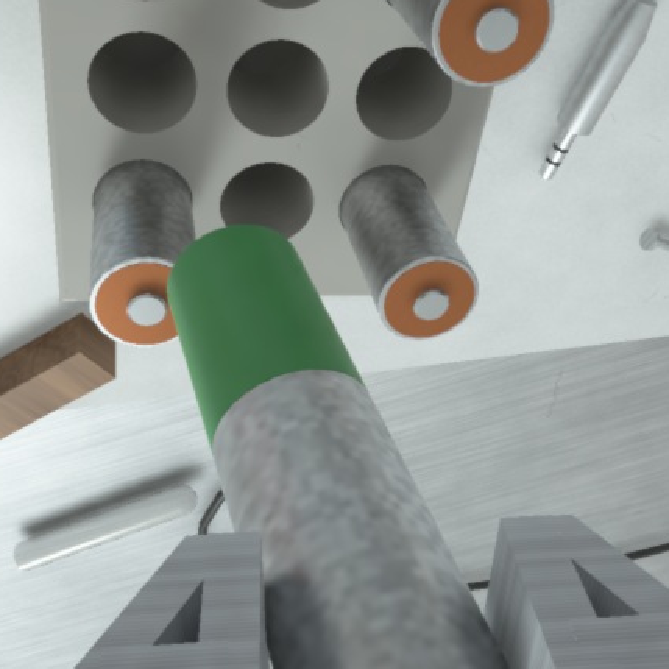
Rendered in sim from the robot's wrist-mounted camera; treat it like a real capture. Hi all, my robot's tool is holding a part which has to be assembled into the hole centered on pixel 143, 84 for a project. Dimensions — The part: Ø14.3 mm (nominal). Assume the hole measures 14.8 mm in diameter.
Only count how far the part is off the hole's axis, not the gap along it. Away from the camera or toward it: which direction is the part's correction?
Toward the camera.
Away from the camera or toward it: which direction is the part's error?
Away from the camera.
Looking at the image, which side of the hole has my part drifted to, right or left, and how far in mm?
Right, 8 mm
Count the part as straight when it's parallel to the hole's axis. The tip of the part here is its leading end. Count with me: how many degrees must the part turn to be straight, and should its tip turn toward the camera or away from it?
2 degrees, away from the camera.
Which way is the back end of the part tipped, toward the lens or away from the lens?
Away from the lens
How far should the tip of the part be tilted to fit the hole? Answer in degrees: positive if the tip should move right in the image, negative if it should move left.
+7°
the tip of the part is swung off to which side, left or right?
left
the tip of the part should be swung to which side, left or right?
right
